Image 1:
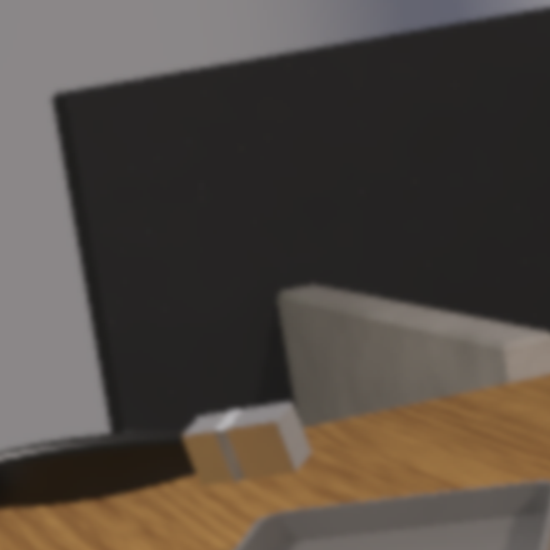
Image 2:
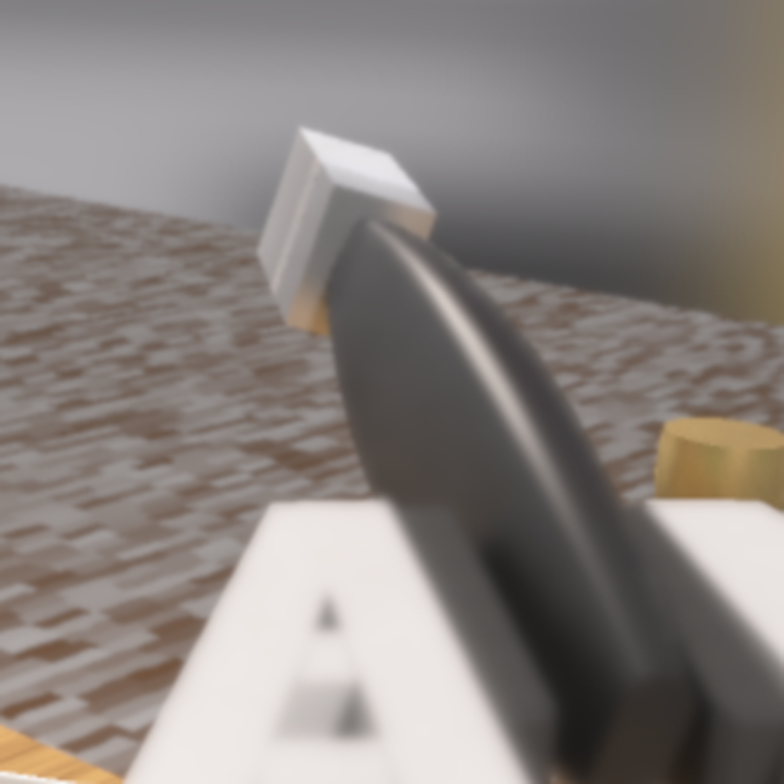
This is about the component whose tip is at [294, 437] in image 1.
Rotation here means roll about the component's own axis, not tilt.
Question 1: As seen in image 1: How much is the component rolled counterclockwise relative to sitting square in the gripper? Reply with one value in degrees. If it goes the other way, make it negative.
17

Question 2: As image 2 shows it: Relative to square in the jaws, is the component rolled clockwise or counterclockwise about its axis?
clockwise

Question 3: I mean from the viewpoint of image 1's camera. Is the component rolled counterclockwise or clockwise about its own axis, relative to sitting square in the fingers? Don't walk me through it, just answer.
counterclockwise
